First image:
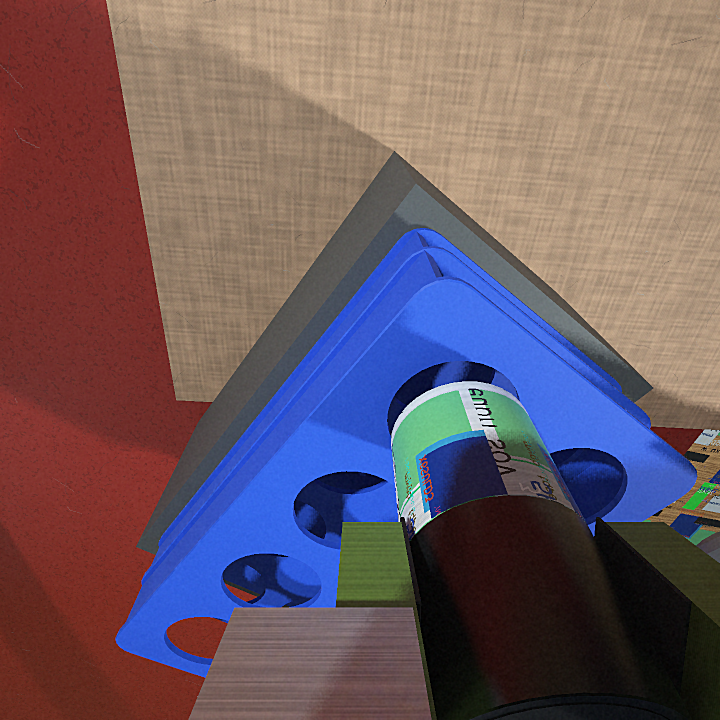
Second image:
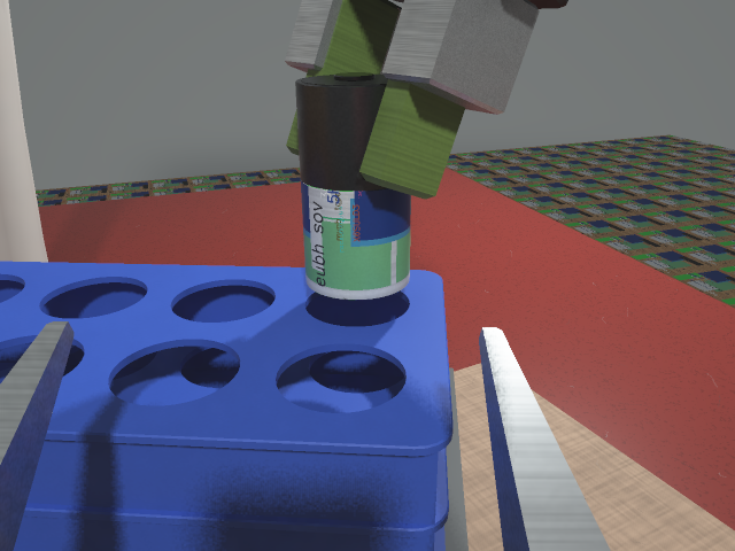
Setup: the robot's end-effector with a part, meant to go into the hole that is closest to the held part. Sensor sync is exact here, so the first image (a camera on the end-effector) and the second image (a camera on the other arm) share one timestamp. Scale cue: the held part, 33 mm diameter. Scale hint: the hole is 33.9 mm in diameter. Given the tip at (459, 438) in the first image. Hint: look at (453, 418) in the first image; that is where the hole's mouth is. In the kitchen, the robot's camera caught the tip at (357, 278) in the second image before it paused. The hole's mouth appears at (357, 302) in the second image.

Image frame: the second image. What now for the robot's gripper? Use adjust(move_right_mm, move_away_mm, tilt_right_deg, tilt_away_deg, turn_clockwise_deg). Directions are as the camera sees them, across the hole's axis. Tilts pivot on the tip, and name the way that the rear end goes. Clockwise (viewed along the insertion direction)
adjust(-0.3, -0.2, 0, 0, 0)
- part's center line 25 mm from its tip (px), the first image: (485, 523)
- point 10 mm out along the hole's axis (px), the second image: (356, 274)
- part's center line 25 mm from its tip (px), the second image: (356, 203)
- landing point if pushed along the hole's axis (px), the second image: (358, 302)
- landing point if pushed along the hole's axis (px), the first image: (453, 417)
